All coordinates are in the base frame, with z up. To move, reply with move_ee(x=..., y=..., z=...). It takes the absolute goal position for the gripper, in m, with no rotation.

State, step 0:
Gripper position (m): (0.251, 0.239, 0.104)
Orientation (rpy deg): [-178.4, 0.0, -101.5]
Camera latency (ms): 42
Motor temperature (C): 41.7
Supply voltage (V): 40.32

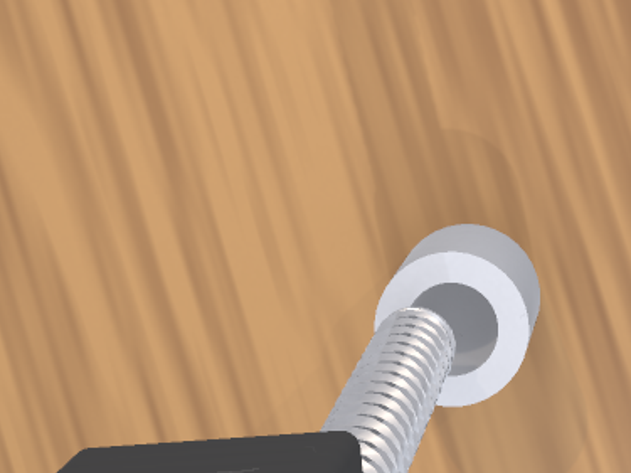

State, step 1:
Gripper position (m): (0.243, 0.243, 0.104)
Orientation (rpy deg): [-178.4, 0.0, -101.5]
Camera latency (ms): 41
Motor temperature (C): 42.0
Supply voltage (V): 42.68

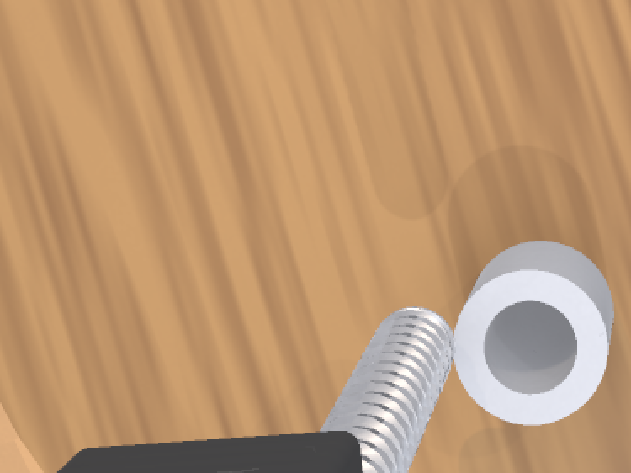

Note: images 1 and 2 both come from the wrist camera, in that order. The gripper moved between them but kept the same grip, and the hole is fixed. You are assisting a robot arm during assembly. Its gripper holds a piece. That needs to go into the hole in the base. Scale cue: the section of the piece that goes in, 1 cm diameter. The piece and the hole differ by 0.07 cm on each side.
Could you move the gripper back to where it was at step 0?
move_ee(x=0.251, y=0.239, z=0.104)
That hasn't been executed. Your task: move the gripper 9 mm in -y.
move_ee(x=0.243, y=0.234, z=0.104)
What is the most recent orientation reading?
[-178.4, 0.0, -101.5]
